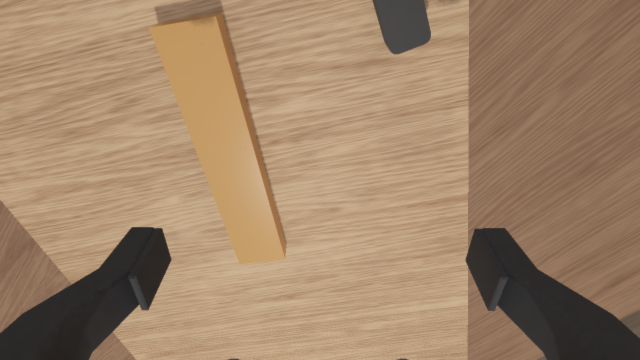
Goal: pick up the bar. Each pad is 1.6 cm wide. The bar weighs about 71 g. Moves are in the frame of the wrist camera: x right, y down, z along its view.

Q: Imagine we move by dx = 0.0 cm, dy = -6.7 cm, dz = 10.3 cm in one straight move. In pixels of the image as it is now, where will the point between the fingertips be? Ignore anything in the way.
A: (318, 111)

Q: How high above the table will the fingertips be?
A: -0.8 cm

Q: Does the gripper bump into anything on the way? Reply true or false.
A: true

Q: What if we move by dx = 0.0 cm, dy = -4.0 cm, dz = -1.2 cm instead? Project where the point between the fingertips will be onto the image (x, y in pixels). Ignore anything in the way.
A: (318, 129)

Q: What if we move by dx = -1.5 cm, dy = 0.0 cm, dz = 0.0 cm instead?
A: (277, 244)

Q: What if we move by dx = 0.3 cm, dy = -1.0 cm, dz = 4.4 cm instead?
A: (324, 207)

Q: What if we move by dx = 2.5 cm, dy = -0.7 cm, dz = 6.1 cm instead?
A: (366, 210)

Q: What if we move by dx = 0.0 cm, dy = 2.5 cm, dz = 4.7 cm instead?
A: (319, 278)

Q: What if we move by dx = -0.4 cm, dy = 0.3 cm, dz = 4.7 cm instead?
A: (311, 233)

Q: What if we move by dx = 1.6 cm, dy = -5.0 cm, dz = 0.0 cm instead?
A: (363, 105)
